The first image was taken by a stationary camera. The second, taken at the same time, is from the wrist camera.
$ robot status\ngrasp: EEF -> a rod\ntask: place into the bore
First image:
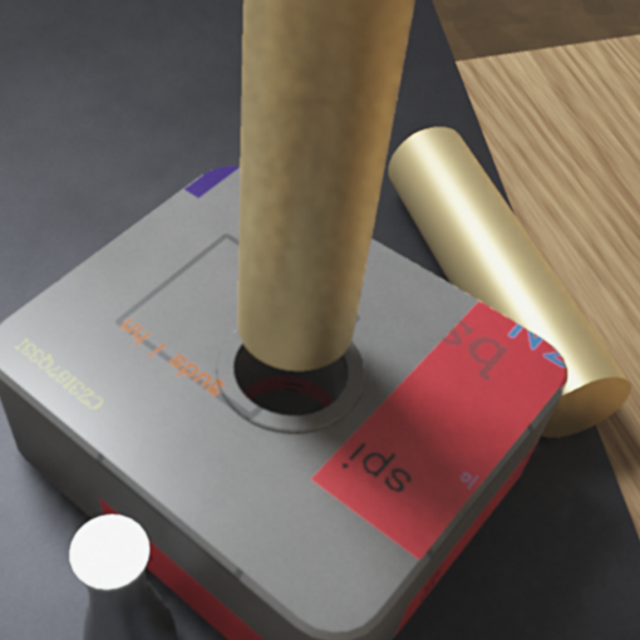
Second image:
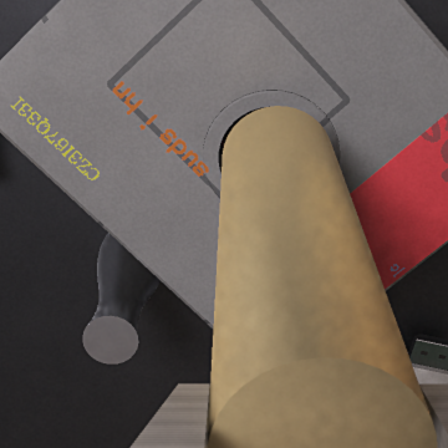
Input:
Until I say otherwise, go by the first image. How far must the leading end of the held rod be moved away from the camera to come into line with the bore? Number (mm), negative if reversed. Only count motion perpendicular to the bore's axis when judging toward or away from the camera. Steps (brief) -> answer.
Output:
The first image: tip at (295, 324), bore at (290, 368)
The second image: tip at (277, 159), bore at (271, 157)
Let g be the gap along the axis, d the offset away from the first image's camera, and s the offset to the right in the first image
s ≈ 0.2 mm
In the first image it looks 9.9 mm out along the axis: 0.6 g + 0.8 d = 9.9
In the second image it looks 0.5 mm out along the axis: 0.33 g - 0.89 d + 0.31 s = 0.5
Solving: g = 11.5 mm, d = 3.8 mm
So: -3.8
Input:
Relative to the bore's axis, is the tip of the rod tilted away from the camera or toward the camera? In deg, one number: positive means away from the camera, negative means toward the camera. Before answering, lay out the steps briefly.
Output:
If it were straight, the rod would be seen about 40° from end-on
It's seen about 40° from end-on
Its tail end leans 40 - 40 = 0°
So: 0
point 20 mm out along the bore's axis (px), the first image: (296, 311)
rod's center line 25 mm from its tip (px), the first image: (303, 244)
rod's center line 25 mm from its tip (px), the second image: (283, 199)
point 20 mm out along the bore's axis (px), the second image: (274, 187)
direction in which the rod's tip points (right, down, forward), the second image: [0.00, -0.33, 0.94]
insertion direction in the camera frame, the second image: [0.00, -0.34, 0.94]
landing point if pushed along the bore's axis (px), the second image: (275, 144)
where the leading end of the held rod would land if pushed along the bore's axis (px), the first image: (292, 355)
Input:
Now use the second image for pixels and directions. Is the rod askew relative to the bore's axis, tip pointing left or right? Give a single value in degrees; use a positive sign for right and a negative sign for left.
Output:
0
